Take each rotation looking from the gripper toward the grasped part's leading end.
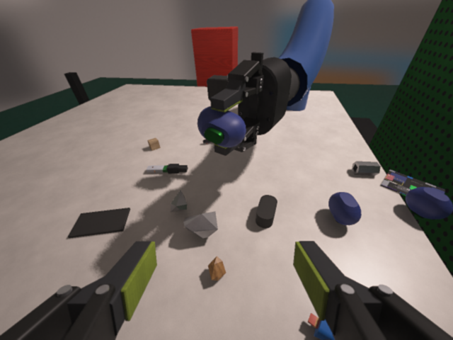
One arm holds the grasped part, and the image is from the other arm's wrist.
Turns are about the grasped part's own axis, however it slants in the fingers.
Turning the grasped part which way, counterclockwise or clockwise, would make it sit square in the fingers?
Clockwise
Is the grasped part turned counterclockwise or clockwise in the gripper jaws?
Counterclockwise
